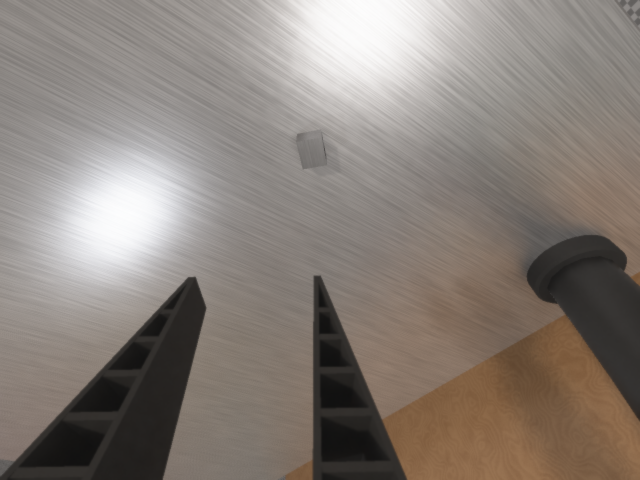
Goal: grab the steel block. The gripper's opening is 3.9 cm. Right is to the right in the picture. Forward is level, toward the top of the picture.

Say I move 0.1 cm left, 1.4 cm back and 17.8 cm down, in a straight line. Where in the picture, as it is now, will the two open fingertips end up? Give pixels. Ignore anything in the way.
(264, 136) and (313, 136)

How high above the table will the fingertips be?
0.3 cm

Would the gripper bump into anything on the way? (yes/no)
yes
